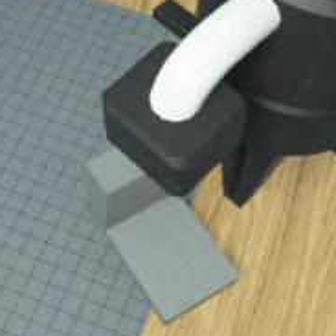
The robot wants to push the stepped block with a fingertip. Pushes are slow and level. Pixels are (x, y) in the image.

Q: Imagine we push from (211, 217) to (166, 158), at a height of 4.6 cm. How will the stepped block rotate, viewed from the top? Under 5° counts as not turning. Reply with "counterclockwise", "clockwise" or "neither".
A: counterclockwise

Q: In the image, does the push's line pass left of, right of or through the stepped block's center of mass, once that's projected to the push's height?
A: Right of it

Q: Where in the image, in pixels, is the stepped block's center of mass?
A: (145, 205)

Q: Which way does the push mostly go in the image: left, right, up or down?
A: up
